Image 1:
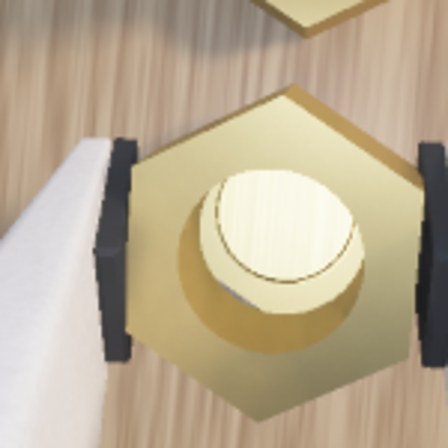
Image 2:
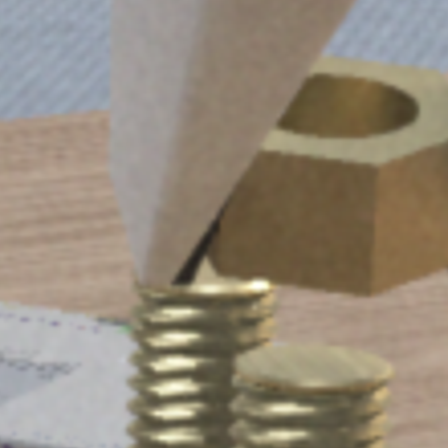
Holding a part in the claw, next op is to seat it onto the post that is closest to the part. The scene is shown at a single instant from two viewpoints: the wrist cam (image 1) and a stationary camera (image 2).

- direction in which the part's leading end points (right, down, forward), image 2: [-0.02, 0.90, 0.44]
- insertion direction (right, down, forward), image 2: [-0.03, 0.96, 0.27]
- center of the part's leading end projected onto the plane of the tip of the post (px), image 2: (319, 366)
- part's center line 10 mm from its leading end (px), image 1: (273, 253)
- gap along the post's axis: 12.7 mm
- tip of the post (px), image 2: (313, 362)
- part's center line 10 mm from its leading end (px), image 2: (330, 141)
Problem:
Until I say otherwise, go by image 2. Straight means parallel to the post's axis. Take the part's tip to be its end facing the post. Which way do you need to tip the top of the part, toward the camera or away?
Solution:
away
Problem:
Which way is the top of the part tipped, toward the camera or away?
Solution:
toward
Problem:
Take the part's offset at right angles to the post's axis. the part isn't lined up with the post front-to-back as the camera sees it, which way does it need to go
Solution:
back, away from the camera
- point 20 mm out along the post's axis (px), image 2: (322, 160)
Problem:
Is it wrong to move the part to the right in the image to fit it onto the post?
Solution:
Yes
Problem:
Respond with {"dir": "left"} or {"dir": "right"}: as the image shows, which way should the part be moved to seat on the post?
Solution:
{"dir": "left"}
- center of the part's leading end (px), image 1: (282, 232)
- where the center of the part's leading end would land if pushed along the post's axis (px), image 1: (285, 228)
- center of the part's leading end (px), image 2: (325, 238)
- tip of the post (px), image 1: (285, 212)
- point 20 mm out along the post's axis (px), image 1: (281, 215)
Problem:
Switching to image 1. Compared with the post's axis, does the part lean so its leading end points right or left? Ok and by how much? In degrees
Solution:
3° right
